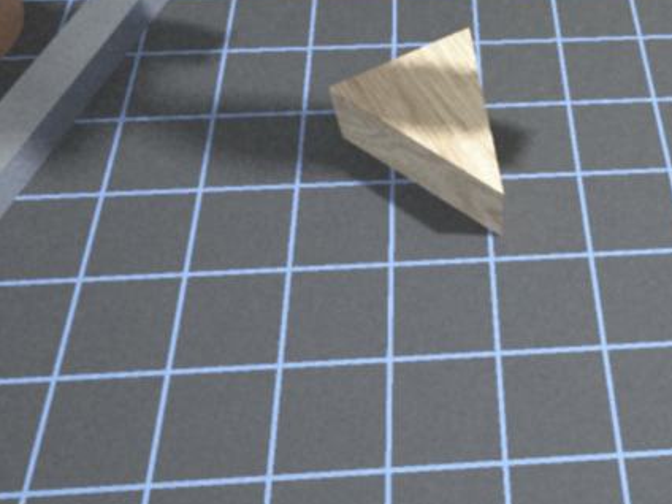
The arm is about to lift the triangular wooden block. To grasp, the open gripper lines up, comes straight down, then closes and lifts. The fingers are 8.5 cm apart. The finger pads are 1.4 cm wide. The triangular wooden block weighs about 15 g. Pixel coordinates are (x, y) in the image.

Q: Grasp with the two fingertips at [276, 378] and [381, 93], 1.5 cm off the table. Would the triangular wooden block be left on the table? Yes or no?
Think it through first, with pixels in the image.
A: Way in: a finger hits the triangular wooden block at [359, 75].
Answer: Yes
